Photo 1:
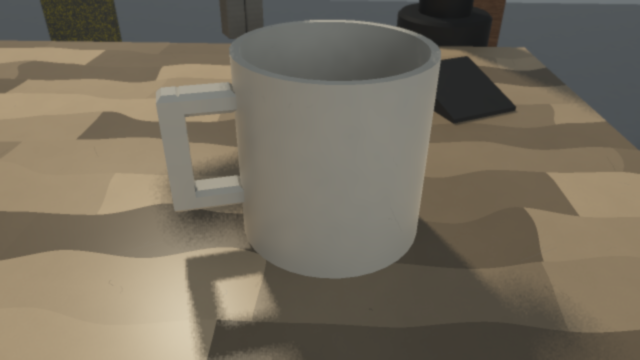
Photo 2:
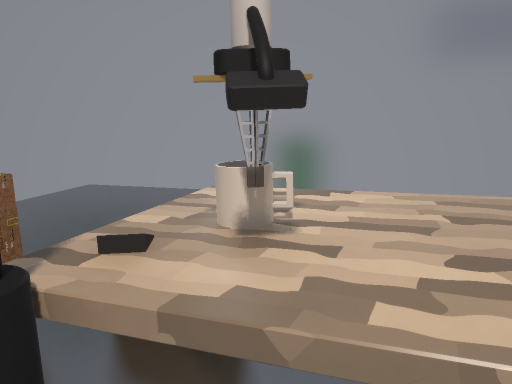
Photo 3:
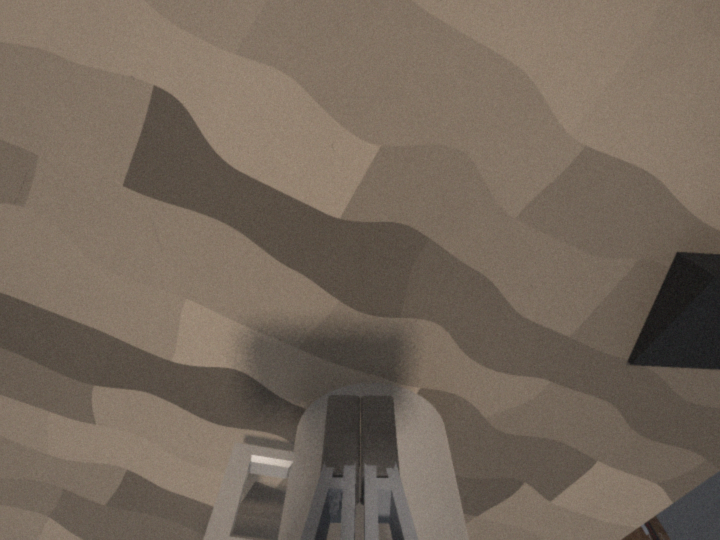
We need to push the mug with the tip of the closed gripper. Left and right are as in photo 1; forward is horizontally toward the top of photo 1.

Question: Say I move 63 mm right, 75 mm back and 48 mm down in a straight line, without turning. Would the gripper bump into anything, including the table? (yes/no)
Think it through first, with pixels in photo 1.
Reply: Path of the gripper's tip: (243, 34) to (371, 192)
Height above the table: 63 mm to 15 mm
After 47 mm, a finger hits the mug at (295, 21).
Answer: yes
